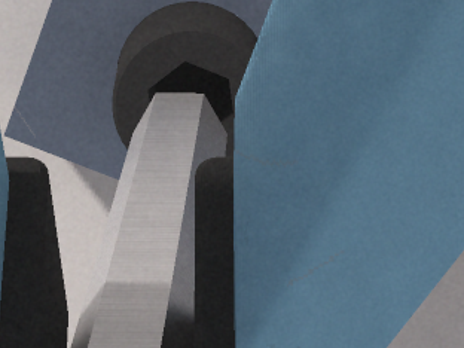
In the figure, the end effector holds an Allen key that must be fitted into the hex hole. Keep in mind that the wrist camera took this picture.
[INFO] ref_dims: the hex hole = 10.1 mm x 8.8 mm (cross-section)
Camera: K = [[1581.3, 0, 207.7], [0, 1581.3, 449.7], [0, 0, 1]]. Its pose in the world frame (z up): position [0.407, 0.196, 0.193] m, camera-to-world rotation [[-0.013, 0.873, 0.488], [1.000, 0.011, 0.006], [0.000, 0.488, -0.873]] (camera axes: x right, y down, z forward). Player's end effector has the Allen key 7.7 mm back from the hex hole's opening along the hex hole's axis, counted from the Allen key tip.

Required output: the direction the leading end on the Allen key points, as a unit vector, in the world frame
[0.02, 0.04, -1.00]

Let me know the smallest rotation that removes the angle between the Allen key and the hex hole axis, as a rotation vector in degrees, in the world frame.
[-3, 1, 0]

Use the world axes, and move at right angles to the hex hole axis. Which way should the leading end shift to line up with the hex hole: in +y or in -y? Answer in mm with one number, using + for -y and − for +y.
-1.1

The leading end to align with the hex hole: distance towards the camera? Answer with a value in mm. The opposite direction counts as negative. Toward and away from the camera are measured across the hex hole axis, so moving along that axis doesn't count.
0.3

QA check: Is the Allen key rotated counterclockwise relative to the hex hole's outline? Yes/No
Yes

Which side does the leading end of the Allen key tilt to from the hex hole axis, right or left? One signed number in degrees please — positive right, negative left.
3

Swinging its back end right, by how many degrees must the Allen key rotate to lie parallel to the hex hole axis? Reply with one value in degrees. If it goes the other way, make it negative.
3

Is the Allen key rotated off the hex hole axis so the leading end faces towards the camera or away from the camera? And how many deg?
1° away

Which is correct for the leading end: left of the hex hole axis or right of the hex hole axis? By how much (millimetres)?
1.1 mm left

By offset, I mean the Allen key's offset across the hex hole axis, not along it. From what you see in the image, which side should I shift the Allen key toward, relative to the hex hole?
The right
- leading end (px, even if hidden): [180, 131]
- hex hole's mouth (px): [191, 107]
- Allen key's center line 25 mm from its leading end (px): [163, 214]
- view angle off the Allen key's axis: 17°
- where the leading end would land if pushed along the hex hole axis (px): [181, 109]
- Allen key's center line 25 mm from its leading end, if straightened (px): [176, 218]
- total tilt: 3°
